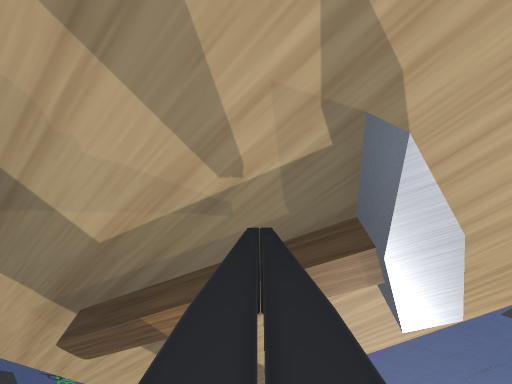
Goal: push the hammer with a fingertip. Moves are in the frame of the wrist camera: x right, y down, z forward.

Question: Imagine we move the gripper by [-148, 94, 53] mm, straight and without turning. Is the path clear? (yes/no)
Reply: no
